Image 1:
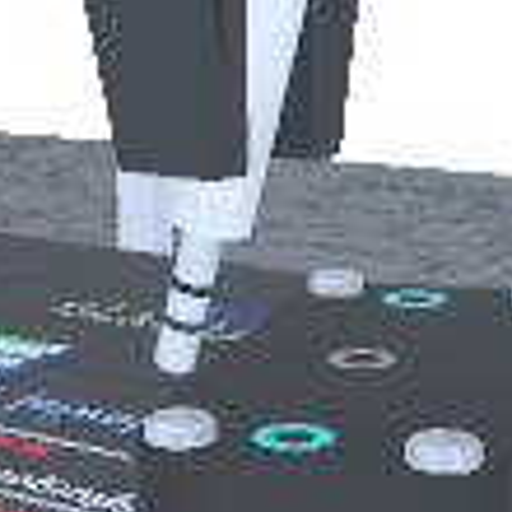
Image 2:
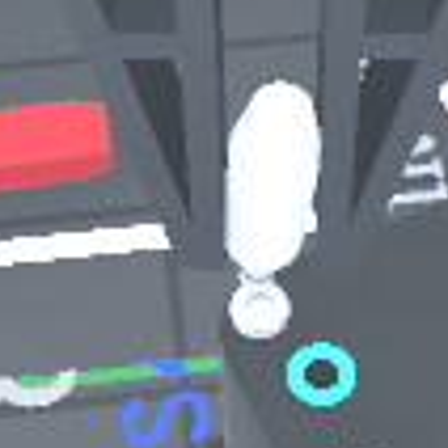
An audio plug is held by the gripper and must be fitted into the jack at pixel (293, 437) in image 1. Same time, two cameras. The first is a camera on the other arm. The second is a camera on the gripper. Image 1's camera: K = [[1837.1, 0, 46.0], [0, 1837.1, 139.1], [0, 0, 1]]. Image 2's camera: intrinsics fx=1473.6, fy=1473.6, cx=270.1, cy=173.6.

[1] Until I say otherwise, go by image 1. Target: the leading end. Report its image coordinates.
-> (172, 368)
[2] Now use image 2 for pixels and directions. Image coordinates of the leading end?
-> (256, 277)
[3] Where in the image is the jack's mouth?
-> (321, 374)
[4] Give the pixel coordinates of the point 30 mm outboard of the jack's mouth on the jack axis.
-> (331, 203)
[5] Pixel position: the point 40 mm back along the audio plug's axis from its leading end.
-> (279, 124)
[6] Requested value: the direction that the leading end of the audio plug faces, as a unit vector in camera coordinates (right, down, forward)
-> [-0.05, 0.37, 0.93]
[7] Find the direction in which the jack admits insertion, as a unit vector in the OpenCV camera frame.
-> [0.00, 0.61, 0.79]
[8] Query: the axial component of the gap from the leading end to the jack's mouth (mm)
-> 6.3 mm
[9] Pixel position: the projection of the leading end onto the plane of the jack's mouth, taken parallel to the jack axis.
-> (256, 310)
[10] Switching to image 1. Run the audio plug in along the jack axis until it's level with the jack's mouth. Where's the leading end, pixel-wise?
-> (174, 437)
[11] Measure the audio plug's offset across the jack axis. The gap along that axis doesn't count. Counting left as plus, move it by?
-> -10.4 mm
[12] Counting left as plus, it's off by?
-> 10.4 mm
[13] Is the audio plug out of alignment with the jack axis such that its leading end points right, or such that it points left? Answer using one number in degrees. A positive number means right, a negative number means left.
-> -14
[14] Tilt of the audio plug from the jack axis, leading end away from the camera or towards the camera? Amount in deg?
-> away, 9°
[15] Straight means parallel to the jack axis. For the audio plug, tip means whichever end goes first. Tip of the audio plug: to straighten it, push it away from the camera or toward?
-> Toward
